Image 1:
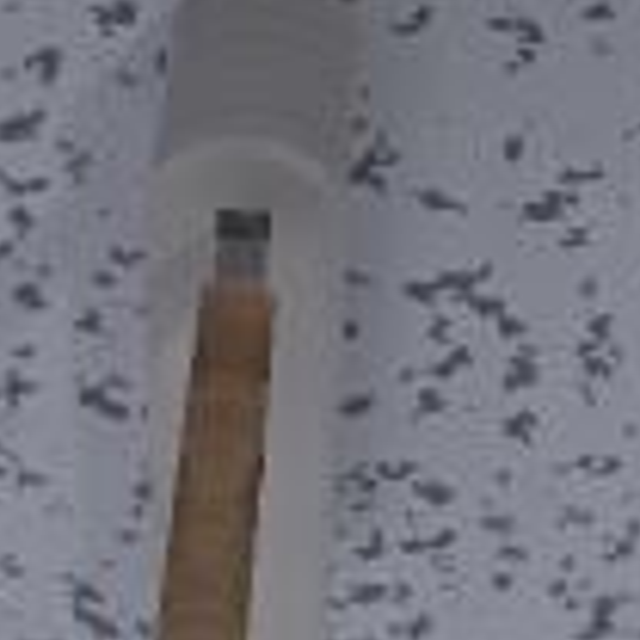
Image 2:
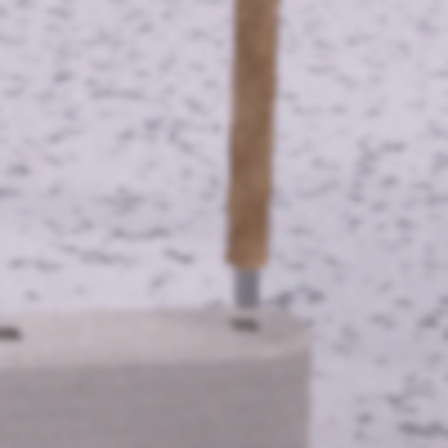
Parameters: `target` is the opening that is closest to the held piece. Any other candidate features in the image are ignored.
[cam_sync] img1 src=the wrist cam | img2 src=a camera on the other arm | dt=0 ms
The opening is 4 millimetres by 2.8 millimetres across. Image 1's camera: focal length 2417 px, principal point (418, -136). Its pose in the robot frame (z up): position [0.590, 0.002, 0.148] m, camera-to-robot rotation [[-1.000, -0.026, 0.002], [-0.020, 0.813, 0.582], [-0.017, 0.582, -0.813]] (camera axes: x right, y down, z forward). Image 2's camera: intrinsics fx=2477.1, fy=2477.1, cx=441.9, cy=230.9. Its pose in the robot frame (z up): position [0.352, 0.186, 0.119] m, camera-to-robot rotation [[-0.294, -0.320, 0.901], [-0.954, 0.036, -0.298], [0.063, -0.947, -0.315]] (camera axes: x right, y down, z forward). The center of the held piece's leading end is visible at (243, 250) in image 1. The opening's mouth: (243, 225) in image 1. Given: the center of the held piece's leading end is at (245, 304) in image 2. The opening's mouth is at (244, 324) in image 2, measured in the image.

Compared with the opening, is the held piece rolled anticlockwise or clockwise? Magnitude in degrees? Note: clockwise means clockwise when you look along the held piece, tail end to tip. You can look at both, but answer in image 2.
Unclear from this view: probably between 24° clockwise and 9° anticlockwise. A closer look or another angle would help.
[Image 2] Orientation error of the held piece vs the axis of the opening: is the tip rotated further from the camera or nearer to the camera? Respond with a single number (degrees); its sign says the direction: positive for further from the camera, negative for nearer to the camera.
0
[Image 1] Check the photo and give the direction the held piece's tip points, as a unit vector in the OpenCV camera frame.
[0.02, -0.58, 0.81]
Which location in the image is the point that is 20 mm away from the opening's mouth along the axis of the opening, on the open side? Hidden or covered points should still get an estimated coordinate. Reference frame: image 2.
(251, 152)
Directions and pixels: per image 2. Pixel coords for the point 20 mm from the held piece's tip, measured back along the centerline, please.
(252, 130)
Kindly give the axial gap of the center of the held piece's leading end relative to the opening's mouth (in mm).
2
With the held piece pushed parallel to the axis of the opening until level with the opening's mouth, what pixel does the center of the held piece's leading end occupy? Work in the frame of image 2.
(244, 325)
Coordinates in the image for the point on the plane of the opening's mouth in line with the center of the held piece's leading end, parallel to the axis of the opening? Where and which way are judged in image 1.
(245, 225)
